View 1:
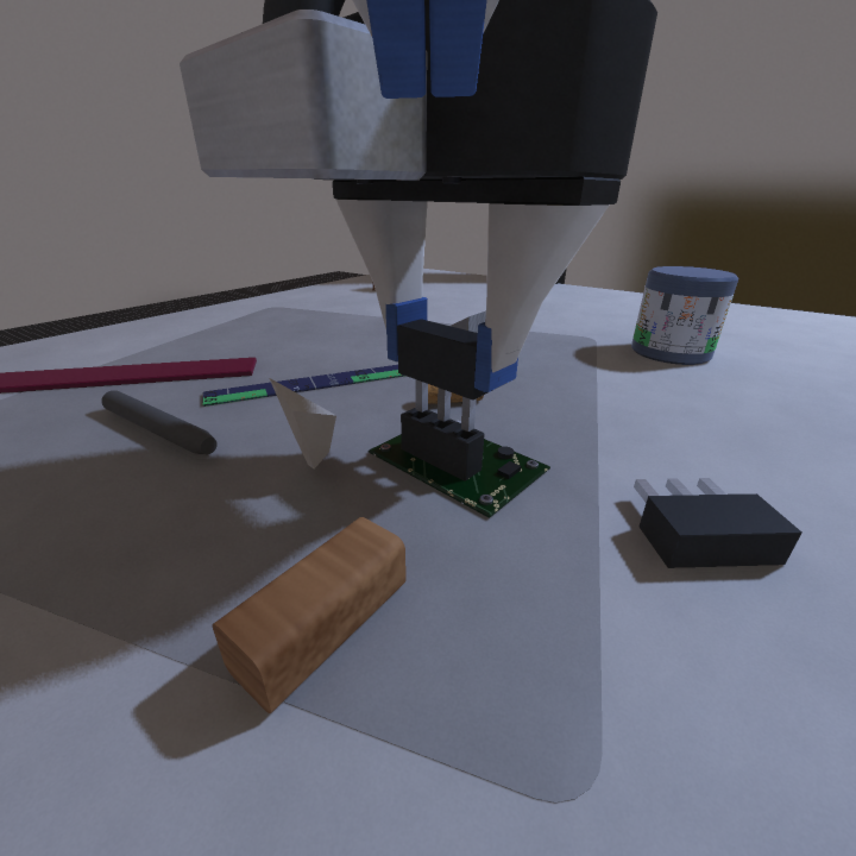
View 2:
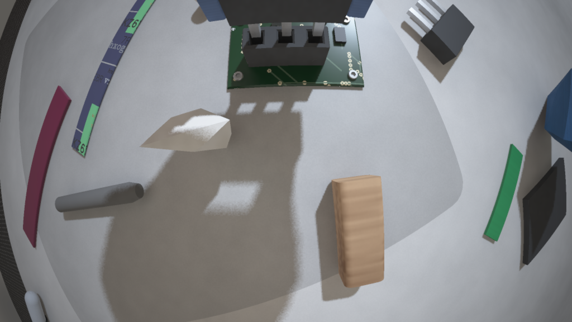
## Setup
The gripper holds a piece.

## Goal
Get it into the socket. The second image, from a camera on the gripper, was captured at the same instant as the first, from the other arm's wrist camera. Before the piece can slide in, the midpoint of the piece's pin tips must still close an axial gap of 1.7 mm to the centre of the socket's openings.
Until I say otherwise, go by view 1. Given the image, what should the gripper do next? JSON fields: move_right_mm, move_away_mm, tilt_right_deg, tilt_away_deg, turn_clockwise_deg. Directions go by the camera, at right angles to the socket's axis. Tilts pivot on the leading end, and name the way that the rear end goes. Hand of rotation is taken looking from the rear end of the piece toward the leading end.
{"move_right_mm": -1.0, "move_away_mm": -0.3, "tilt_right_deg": 0, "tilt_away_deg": 0, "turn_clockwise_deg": 0}
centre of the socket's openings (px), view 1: (441, 422)
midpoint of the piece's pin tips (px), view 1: (443, 418)
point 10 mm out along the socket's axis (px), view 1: (441, 399)
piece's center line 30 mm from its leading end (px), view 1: (445, 345)
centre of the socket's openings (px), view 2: (285, 36)
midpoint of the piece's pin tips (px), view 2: (286, 32)
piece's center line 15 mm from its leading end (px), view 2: (286, 9)
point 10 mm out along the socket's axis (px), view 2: (284, 22)
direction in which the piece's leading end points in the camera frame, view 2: [0.02, 0.01, 1.00]
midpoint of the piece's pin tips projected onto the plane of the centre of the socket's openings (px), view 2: (286, 34)
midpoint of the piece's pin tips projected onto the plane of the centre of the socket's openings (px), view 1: (443, 422)

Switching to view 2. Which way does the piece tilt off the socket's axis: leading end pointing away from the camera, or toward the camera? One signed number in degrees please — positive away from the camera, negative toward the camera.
0
